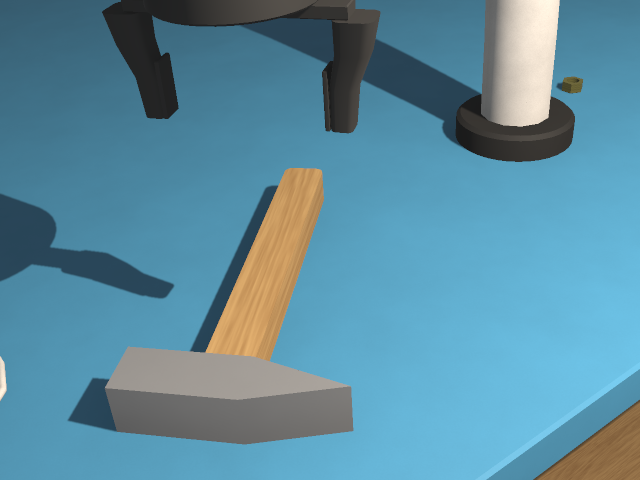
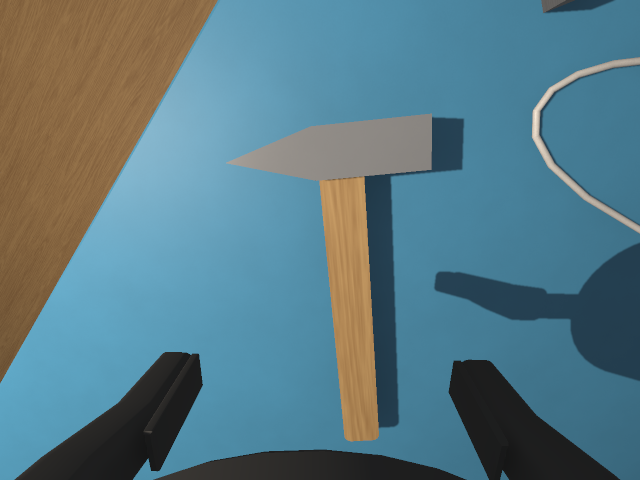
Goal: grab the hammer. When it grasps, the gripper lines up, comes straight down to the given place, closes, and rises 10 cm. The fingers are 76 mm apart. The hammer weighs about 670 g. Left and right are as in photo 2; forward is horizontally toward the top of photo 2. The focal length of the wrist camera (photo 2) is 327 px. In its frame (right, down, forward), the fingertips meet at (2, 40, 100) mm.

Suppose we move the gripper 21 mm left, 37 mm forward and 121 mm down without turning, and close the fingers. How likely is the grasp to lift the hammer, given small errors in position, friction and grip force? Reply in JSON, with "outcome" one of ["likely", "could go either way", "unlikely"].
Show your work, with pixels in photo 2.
Open fingertips: (233, 188) and (355, 190)
Their height above the table: 13 mm
Way in: a finger hits the hammer at (364, 184).
Answer: {"outcome": "unlikely"}
